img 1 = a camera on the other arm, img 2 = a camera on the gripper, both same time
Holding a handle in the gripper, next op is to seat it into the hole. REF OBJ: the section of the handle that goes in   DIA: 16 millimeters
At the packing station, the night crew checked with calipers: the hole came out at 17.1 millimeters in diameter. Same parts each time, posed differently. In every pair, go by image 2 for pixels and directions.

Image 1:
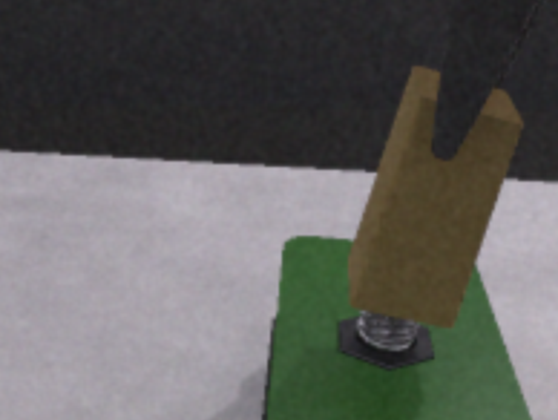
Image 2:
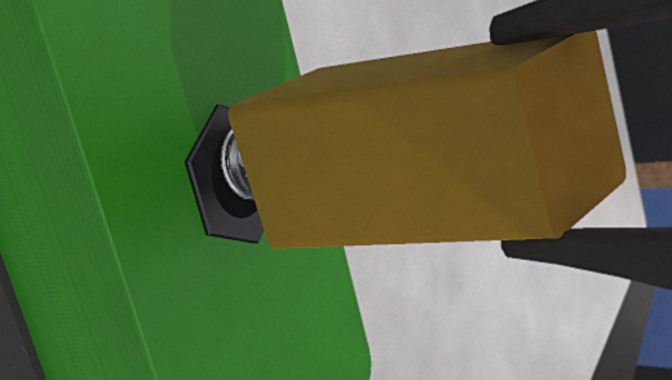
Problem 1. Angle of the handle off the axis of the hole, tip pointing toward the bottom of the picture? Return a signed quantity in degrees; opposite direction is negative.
+1
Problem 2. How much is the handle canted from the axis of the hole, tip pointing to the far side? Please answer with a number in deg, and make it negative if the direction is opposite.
+9
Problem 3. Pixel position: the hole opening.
(240, 175)

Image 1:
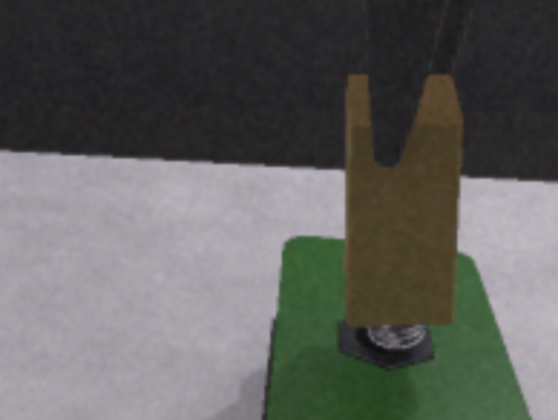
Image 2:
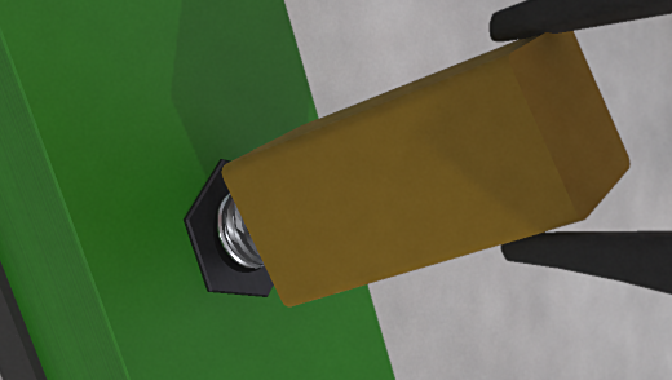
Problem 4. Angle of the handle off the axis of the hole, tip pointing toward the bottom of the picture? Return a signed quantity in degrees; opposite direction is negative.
+13
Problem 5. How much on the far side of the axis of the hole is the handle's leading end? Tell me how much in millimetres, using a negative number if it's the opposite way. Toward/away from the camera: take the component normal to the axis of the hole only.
-3
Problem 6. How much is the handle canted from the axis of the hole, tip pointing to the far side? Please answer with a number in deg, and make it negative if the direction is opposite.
-2
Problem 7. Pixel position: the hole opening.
(246, 229)

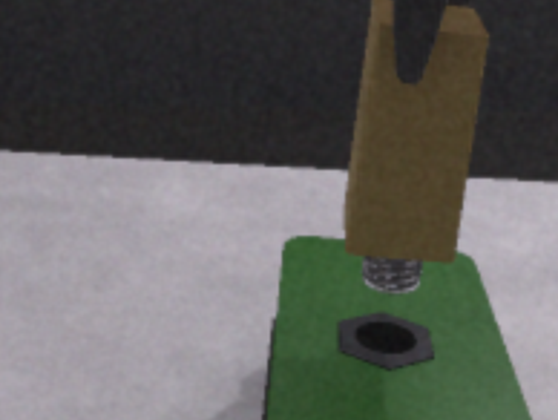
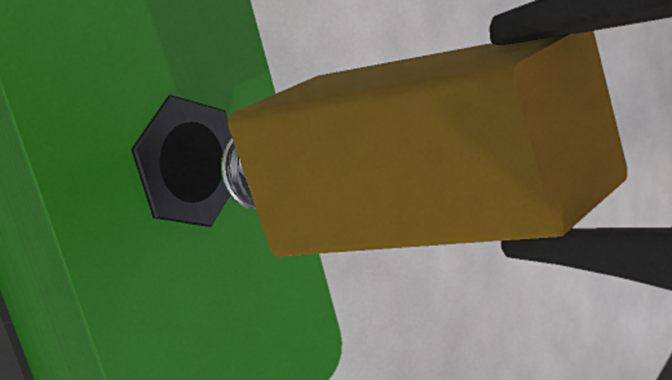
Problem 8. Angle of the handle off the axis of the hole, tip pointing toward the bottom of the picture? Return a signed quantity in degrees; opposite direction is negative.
+4
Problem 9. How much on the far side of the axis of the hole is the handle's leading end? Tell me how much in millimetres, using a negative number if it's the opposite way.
+1
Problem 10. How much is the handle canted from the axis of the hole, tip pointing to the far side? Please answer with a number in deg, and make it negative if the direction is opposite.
0
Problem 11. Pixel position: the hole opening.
(192, 162)

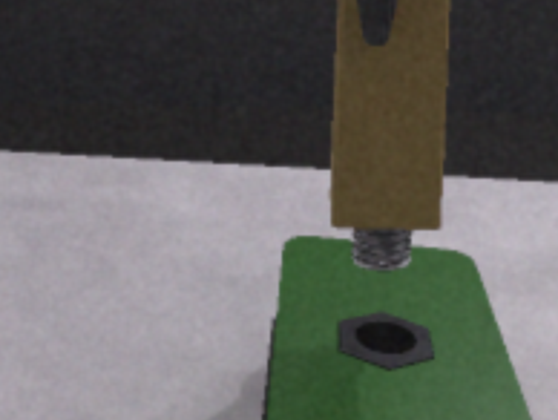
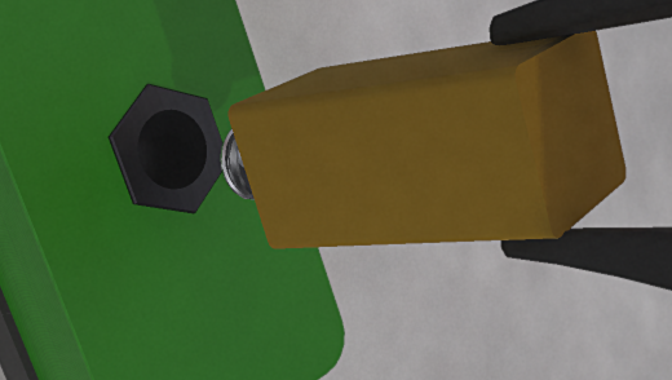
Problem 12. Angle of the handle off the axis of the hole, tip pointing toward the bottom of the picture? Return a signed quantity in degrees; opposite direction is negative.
-1
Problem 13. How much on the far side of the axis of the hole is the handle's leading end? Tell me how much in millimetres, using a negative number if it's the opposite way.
+5
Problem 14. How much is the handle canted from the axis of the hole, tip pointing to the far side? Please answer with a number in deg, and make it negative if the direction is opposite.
-5
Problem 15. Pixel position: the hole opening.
(173, 149)

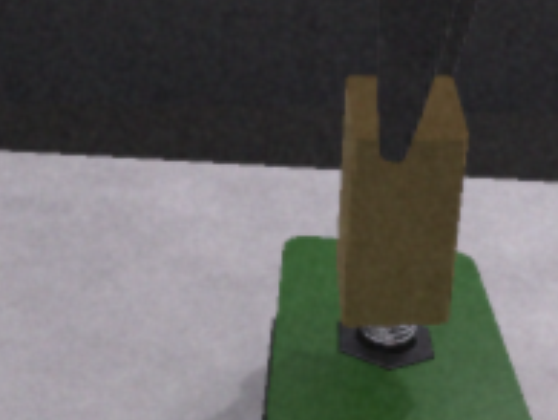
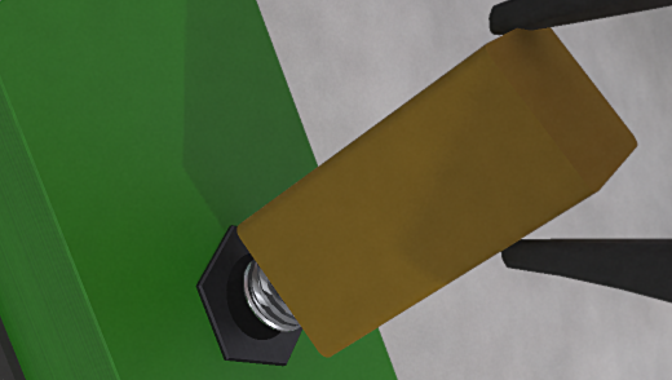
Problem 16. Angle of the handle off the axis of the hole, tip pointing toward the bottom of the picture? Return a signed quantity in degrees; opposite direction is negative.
+18
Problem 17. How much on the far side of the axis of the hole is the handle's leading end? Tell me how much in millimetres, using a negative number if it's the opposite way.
0
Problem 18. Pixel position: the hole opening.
(260, 295)

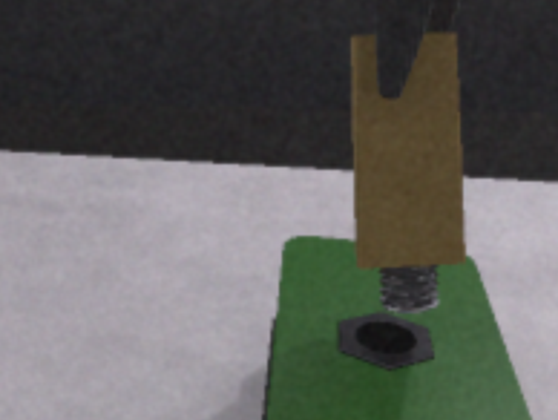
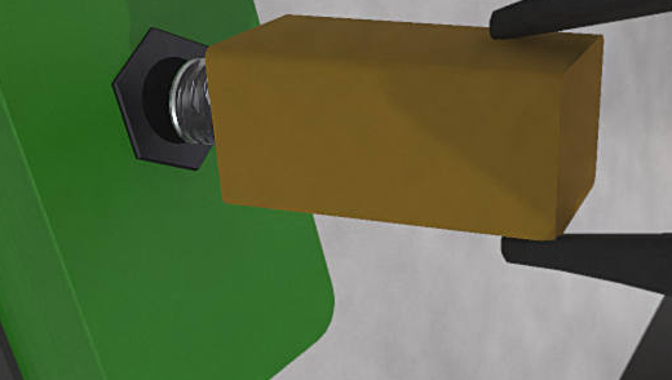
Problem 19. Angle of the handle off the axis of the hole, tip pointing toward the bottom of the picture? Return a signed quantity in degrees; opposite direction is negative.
-10
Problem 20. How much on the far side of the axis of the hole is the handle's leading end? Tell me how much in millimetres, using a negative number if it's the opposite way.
-5
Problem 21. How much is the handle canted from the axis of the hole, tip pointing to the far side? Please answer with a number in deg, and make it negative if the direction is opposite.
-11
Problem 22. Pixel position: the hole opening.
(177, 100)
